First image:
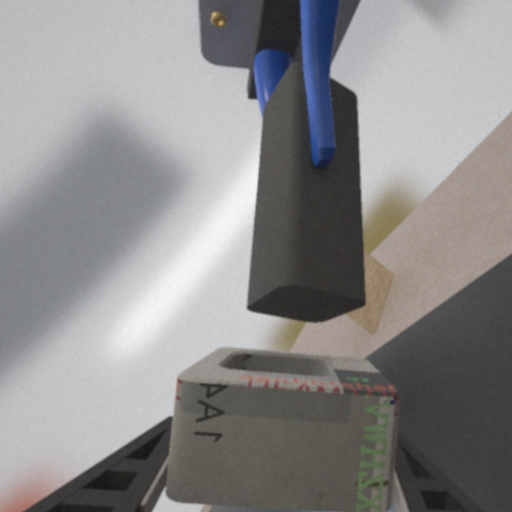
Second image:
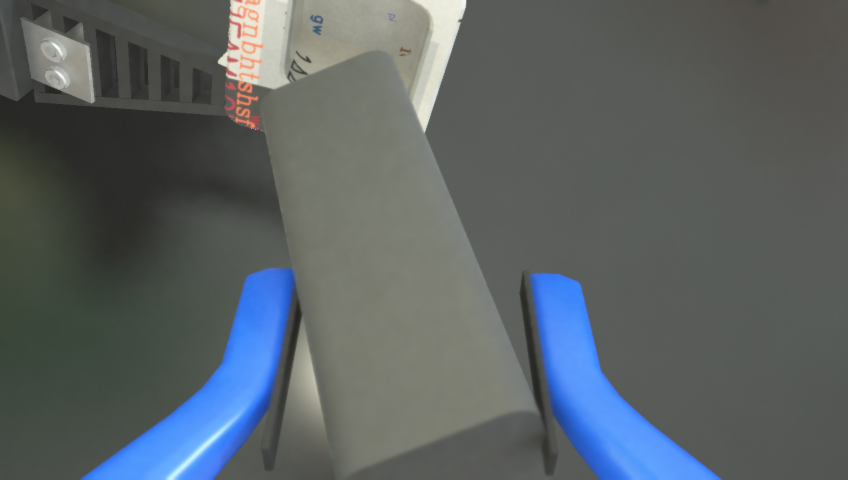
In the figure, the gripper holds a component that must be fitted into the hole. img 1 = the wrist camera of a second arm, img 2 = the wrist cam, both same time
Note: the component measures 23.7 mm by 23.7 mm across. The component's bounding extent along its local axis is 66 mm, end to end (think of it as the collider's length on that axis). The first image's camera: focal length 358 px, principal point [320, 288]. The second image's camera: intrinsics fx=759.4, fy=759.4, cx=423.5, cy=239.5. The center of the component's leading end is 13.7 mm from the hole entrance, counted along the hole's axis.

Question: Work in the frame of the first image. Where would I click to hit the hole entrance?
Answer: [279, 361]
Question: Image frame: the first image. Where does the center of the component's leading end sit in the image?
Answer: [304, 306]
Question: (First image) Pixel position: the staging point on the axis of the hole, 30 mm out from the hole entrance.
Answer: [290, 239]
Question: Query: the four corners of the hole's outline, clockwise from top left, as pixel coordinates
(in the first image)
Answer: [218, 367], [237, 350], [324, 357], [332, 376]
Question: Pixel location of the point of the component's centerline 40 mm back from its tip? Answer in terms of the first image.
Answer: [308, 174]
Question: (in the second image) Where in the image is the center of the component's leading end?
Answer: [344, 121]
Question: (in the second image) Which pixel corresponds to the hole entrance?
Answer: [353, 50]
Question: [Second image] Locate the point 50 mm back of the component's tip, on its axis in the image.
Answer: [419, 363]
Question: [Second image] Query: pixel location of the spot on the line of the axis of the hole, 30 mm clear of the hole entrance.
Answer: [325, 162]
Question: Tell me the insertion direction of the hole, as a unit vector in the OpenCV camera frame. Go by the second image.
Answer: [0.08, -0.74, 0.67]
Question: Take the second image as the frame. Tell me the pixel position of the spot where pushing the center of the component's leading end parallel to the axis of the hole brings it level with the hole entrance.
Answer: [356, 74]
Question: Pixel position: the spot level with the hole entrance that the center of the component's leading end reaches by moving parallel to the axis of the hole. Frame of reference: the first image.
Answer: [299, 362]
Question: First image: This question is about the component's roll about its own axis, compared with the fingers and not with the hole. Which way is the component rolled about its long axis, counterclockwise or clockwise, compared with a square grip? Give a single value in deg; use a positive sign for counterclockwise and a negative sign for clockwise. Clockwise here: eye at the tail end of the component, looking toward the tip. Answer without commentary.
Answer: 16.8
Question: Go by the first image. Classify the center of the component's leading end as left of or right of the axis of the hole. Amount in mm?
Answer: Right, 5.0 mm
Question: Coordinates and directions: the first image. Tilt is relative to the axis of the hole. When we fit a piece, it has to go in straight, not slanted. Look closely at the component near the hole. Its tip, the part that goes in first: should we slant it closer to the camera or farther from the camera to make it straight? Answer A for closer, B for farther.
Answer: B
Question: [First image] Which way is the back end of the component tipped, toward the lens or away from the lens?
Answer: Away from the lens
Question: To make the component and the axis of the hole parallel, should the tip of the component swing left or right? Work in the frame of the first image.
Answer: Left
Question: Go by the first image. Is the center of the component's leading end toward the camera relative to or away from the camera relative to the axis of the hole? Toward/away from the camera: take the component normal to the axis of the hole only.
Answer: Away
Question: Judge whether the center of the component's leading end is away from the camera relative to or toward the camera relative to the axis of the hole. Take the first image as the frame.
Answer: Away
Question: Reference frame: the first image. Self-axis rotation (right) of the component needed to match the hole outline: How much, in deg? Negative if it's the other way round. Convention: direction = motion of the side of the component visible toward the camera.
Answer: -29.5
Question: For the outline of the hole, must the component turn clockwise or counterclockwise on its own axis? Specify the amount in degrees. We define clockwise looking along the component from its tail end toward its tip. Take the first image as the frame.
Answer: Clockwise, 29.5°
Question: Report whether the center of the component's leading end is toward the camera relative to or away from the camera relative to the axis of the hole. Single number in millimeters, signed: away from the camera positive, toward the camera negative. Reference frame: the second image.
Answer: 5.0
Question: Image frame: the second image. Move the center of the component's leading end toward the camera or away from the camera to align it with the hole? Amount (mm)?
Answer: Toward, 5.0 mm
